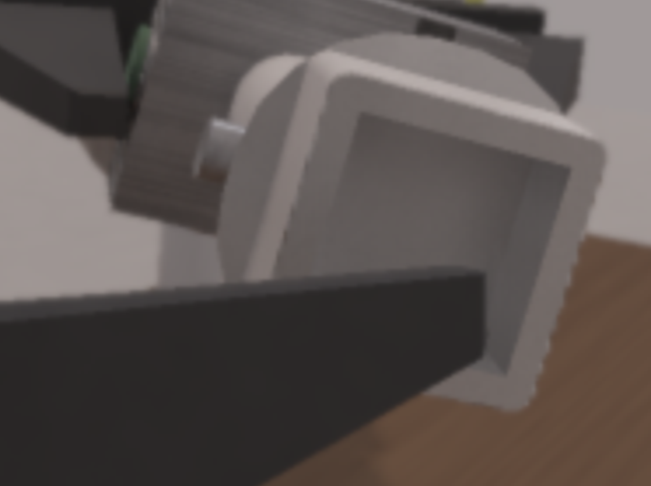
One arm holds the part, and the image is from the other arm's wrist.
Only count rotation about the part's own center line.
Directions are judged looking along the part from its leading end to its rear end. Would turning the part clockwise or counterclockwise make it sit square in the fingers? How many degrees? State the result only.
12.5° counterclockwise
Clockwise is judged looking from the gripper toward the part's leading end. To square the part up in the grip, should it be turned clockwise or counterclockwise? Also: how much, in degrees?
12.5° clockwise
